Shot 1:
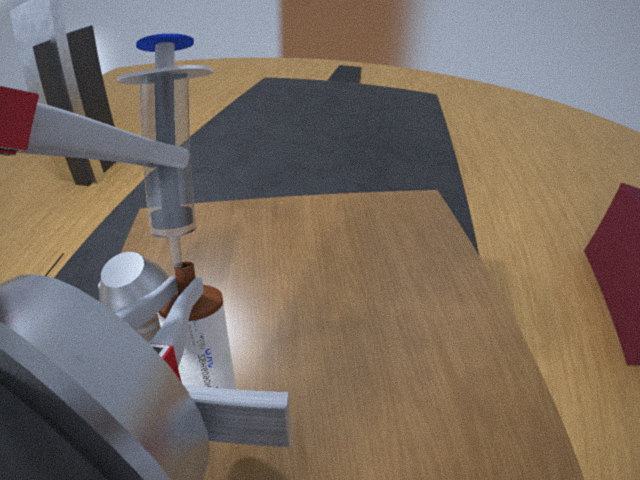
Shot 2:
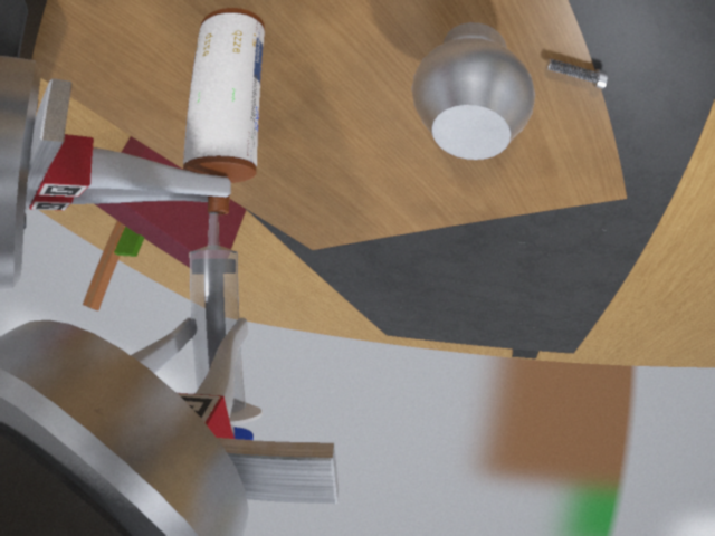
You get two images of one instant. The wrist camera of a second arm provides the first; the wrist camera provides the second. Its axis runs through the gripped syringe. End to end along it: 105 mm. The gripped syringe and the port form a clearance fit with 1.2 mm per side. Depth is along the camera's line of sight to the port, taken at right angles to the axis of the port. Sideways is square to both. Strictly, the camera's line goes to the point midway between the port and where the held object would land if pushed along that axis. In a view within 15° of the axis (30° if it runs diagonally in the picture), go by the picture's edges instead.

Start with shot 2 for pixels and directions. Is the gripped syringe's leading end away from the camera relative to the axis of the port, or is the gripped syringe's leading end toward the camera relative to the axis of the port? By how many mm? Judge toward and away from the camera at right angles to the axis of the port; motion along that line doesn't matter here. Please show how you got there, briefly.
Shot 2: tip at [214, 213], port at [218, 213]
Shot 1: tip at [178, 265], port at [183, 264]
Let g be the gap along the axis, d the offset away from shot 2's camera, and s the offset to the right in shot 2
s ≈ -2.0 mm
In shot 2 it looks 0.1 mm out along the axis: 0.98 g + 0.18 d = 0.1
In shot 1 it looks -2.7 mm across the axis (right is positive): 0.99 d - 0.15 s = -2.7
Solving: g = 0.7 mm, d = -3.0 mm
So: Toward, 3.0 mm
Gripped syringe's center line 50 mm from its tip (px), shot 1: [167, 161]
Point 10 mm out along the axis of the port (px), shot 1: [181, 245]
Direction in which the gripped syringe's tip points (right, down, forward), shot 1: [0.00, 0.95, 0.30]
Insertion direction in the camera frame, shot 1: [0.00, 0.95, 0.30]
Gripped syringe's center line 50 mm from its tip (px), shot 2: [215, 324]
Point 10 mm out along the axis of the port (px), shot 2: [218, 234]
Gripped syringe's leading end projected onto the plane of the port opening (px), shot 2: [214, 211]
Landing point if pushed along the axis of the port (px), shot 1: [178, 267]
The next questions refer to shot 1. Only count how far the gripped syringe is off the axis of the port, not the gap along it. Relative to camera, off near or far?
Near
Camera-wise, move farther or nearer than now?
Farther
